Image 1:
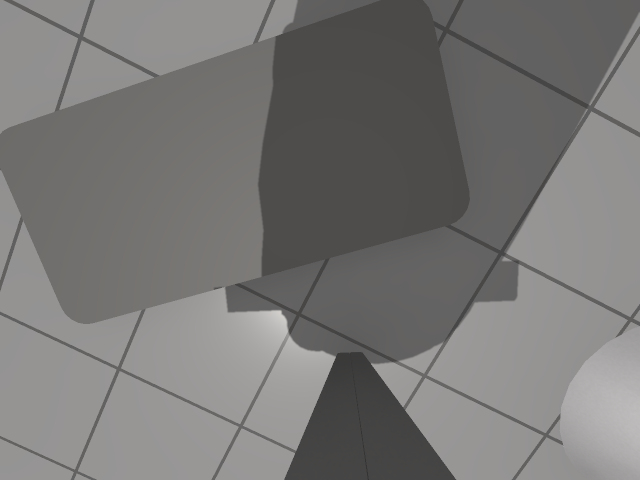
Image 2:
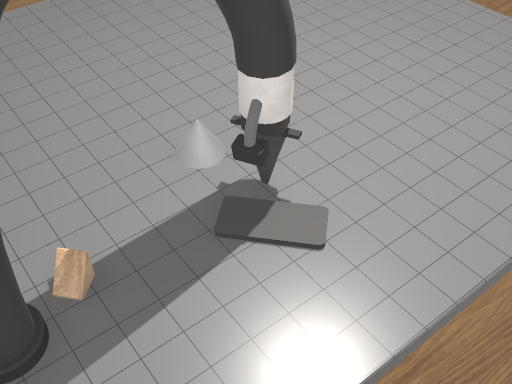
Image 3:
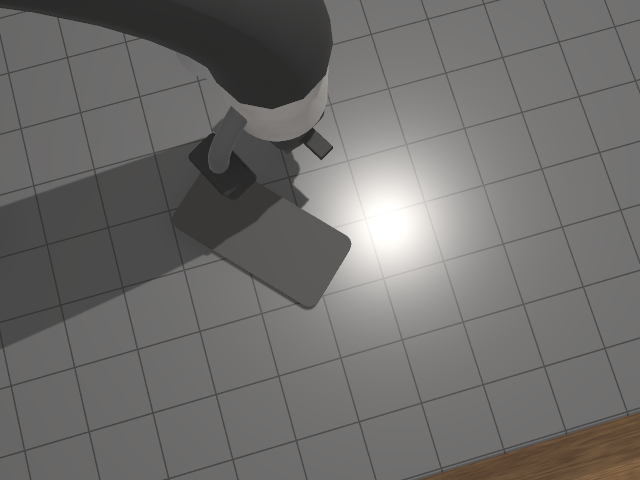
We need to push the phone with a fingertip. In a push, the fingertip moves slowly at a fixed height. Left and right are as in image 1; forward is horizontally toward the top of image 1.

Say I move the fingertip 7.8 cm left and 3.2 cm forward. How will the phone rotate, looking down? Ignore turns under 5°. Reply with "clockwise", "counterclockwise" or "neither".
clockwise
